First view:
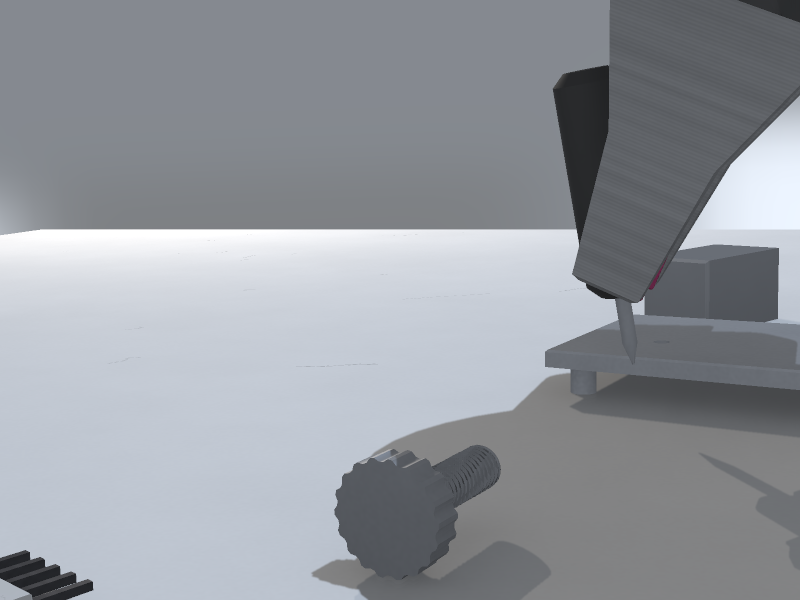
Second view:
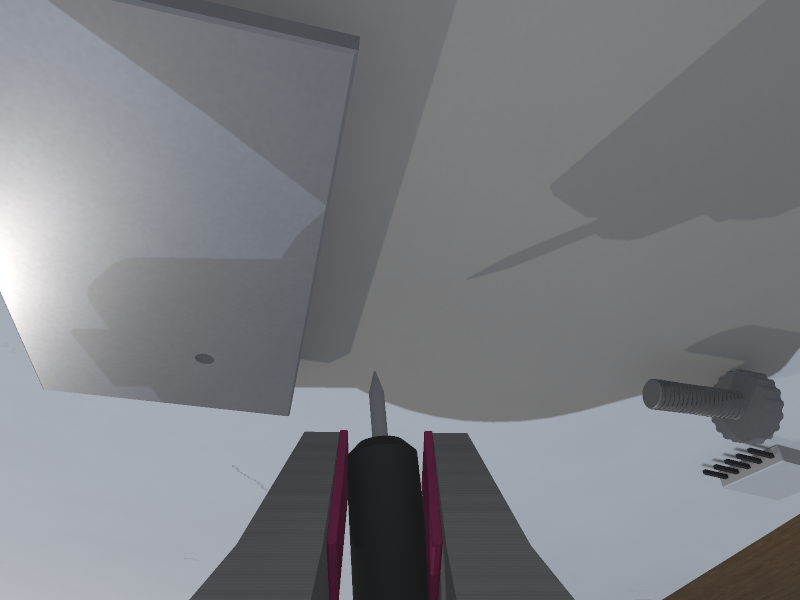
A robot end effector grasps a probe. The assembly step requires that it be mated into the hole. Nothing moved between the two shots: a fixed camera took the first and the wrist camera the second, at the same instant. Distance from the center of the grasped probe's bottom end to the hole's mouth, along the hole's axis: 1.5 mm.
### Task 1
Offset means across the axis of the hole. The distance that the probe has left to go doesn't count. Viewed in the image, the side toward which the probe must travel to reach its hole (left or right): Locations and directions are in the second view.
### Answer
Left
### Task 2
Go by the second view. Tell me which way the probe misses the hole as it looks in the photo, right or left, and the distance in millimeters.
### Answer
Right, 29 millimeters
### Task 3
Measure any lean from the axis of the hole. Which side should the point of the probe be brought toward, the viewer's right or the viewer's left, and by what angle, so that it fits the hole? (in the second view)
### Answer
The viewer's right, 7°
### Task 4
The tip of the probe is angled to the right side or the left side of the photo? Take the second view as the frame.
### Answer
It is angled to the left side.
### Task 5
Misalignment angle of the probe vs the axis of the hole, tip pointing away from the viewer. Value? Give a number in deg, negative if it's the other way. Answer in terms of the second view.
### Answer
-7
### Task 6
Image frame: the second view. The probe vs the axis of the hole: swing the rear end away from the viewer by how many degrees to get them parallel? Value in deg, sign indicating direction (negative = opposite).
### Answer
-7
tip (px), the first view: (633, 364)
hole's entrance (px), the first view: (661, 341)
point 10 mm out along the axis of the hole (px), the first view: (661, 291)
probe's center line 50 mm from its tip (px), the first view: (585, 71)
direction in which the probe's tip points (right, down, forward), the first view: [0.20, 0.96, 0.19]
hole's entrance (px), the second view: (204, 358)
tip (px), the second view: (374, 371)
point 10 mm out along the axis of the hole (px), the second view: (191, 411)
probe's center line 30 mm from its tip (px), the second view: (390, 560)
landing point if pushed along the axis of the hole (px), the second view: (374, 364)
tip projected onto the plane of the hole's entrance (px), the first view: (633, 373)
